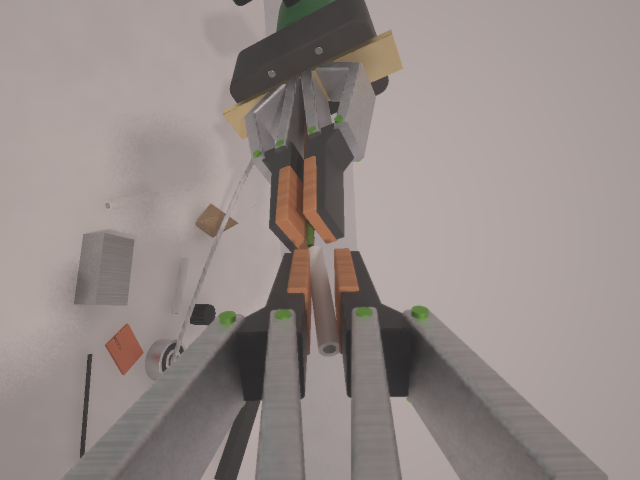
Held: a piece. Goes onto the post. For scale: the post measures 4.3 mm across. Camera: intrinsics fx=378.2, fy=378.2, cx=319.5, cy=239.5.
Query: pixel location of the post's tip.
(310, 245)
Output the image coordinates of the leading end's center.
(315, 252)
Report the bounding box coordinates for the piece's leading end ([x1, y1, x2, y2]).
[306, 245, 323, 259]
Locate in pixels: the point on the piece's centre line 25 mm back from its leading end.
(320, 291)
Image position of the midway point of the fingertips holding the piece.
(322, 276)
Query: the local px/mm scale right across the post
2.2
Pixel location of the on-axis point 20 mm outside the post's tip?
(310, 282)
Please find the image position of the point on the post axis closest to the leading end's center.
(310, 254)
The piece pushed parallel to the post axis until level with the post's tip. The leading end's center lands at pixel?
(314, 243)
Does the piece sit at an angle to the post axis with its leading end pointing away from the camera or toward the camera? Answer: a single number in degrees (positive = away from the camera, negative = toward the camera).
15
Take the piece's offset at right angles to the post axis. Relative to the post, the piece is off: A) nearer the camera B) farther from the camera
A
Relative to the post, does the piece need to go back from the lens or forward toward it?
Back from the lens, 1.3 mm.
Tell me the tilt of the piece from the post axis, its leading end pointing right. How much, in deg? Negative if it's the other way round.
-5
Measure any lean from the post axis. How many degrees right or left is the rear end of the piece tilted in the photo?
5° right.
